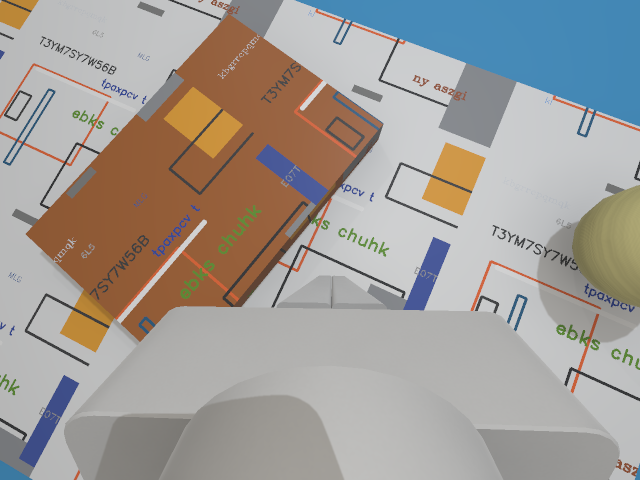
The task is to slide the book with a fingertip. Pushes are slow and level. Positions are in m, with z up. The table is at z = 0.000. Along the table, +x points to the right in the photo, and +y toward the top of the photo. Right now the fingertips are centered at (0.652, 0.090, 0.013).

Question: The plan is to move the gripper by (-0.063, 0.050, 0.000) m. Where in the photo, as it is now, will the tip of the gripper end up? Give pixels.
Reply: (226, 197)

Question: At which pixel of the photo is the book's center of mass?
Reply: (211, 184)

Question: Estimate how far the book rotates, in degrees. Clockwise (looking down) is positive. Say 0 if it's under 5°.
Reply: 0
